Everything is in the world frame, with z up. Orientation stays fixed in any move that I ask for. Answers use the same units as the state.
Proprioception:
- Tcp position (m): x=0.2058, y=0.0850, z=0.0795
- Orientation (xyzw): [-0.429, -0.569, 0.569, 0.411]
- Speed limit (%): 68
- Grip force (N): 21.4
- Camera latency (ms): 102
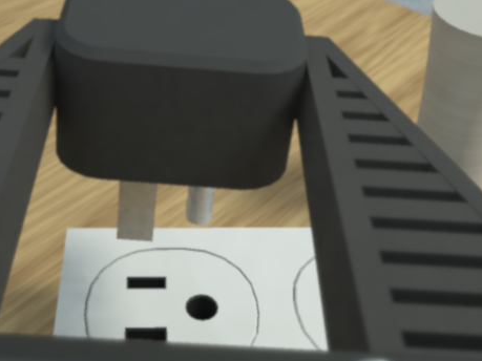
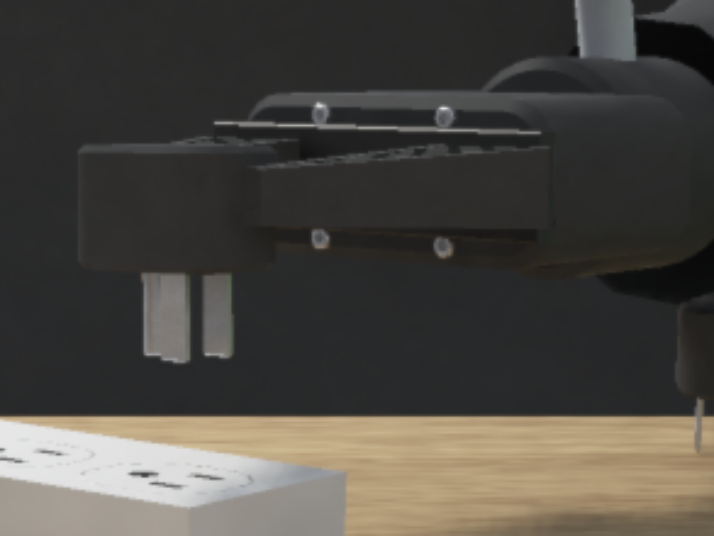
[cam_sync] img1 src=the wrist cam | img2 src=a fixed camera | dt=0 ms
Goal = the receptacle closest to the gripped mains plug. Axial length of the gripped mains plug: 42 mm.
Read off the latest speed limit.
68%

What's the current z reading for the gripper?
0.0795

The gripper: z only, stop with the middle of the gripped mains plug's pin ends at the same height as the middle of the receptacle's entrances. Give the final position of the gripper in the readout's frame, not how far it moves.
x=0.2058, y=0.0850, z=0.0549
